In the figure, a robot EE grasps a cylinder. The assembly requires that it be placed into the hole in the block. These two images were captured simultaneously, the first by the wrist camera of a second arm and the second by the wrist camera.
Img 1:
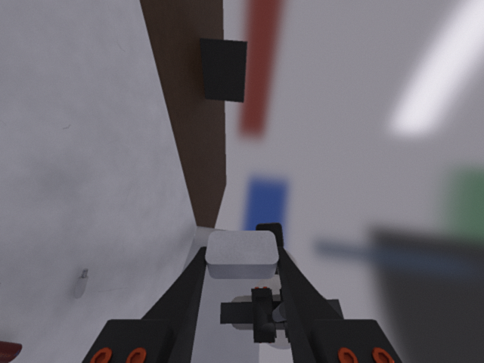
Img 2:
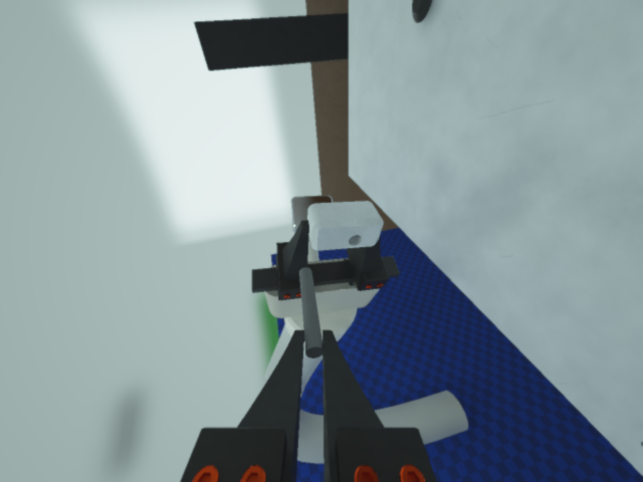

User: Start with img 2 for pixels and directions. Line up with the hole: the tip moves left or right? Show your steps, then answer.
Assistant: Tip at (305, 272), hole at (355, 240)
Gap along the axis ≈ 0.8 mm
Pushed straight in, it lands at (305, 271)
Its miss has a component of 56.4 px left
Scale that way ≈ 1.87 px/mm
Offset = 56.4 / 1.87 = 30.2 mm
Answer: right
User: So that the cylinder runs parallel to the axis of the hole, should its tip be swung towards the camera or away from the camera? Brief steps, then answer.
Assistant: If it were straight, the cylinder would be seen about 51° from end-on
It's seen about 39° from end-on
Its back end leans 51 - 39 = 12° towards the camera, so its tip points away from the camera
Answer: towards
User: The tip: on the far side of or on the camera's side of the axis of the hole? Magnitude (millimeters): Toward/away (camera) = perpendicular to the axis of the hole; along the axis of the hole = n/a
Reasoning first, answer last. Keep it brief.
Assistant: Img 2: tip at (305, 272), hole at (355, 240)
Img 1: tip at (286, 310), hole at (234, 266)
Let g be the gap along the axis, d the offset away from img 2's camera, and s the offset to the right in img 2
s ≈ -30.2 mm
In img 2 it looks 5.4 mm out along the axis: 0.73 g + 0.67 d + 0.12 s = 5.4
In img 1 it looks 20.6 mm out along the axis: 0.44 g + 0.84 d - 0.32 s = 20.6
Solving: g = 0.8 mm, d = 12.6 mm
Answer: 12.6 mm to the far side
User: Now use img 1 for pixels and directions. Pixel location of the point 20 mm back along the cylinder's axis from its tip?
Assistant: (281, 313)
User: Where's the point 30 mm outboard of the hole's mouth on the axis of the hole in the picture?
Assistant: (236, 288)
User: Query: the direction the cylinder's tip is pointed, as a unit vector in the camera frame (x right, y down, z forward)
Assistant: [-0.06, -0.66, -0.75]
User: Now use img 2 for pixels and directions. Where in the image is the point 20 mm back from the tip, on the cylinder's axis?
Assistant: (308, 298)
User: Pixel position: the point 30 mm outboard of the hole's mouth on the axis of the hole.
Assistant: (376, 288)
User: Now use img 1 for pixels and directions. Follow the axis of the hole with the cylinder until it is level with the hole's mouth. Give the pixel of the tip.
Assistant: (286, 309)
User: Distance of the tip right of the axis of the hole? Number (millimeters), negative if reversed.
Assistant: 29.4
